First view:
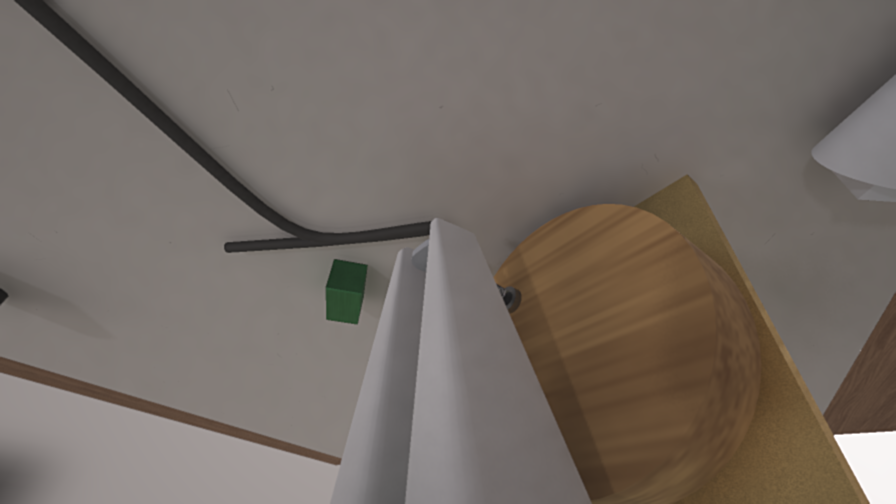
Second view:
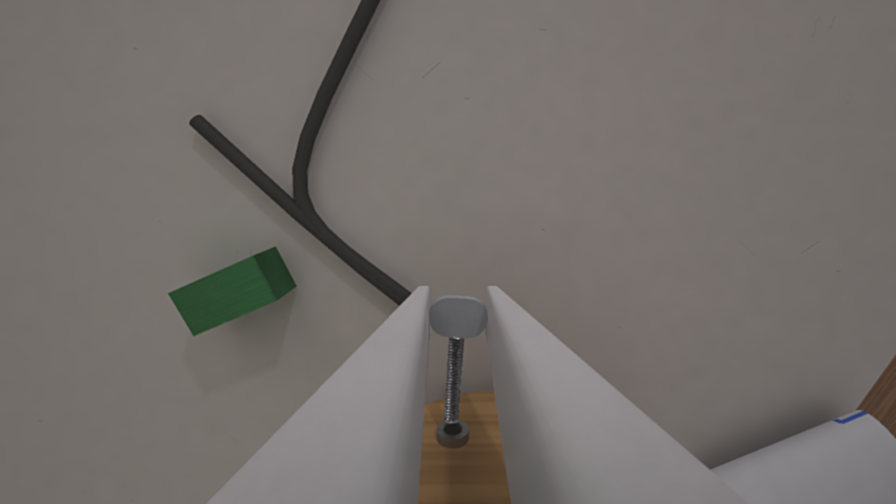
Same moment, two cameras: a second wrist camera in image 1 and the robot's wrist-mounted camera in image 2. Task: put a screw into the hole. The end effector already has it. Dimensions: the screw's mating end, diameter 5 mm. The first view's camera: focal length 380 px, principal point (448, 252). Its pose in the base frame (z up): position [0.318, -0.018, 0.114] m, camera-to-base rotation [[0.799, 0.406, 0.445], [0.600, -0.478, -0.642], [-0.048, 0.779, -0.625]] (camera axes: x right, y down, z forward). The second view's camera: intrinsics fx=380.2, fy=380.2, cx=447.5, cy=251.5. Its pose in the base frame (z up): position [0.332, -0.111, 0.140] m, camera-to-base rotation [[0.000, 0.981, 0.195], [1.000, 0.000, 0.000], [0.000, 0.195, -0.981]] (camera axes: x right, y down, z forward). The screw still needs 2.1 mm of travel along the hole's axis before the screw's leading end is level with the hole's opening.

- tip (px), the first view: (501, 293)
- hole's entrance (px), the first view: (506, 298)
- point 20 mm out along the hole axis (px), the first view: (467, 279)
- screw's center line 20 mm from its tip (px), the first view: (464, 272)
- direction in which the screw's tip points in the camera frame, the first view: [0.76, 0.44, 0.48]
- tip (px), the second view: (451, 419)
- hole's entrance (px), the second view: (452, 428)
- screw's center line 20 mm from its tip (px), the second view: (455, 361)
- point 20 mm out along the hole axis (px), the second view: (452, 370)
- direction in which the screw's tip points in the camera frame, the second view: [-0.06, 0.98, 0.18]
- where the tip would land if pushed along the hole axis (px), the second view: (451, 425)
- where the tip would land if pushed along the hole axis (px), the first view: (505, 295)
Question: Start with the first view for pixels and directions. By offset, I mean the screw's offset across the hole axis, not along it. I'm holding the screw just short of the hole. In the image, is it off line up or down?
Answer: up
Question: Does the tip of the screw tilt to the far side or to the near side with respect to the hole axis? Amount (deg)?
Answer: far side, 2°
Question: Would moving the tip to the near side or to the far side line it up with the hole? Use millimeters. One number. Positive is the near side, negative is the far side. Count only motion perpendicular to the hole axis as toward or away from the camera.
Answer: 1
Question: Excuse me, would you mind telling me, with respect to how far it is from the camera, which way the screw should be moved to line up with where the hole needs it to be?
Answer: Nearer the camera
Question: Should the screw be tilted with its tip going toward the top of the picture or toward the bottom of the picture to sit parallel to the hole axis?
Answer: up
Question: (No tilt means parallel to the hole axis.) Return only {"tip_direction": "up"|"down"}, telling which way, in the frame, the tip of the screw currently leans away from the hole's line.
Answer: {"tip_direction": "down"}
